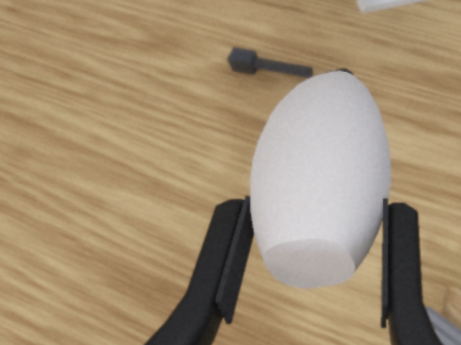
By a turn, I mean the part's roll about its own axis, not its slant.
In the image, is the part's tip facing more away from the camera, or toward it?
away
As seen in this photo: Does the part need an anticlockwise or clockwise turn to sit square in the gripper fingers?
clockwise
